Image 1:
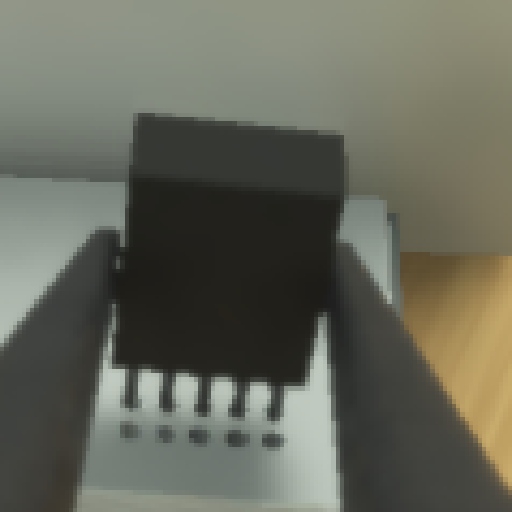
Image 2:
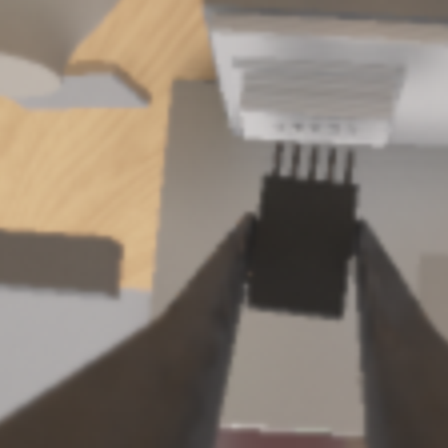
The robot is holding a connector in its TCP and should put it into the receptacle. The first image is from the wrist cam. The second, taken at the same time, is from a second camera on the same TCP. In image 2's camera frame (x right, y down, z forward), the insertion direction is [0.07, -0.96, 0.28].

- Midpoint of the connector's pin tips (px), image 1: (202, 394)
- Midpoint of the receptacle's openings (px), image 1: (202, 420)
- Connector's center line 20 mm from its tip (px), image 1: (223, 253)
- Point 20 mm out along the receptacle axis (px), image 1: (208, 281)
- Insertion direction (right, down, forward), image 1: [0.00, 0.75, 0.66]
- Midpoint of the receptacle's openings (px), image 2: (315, 129)
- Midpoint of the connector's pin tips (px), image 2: (315, 148)
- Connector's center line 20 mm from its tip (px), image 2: (302, 248)
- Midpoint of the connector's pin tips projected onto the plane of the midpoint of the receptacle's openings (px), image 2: (316, 129)
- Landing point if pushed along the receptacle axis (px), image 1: (201, 421)
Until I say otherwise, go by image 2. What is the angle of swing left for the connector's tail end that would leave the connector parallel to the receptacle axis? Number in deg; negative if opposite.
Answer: -4
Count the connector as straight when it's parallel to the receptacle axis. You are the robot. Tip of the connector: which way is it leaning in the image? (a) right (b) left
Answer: a
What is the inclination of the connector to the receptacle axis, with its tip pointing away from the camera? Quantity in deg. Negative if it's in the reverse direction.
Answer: 0
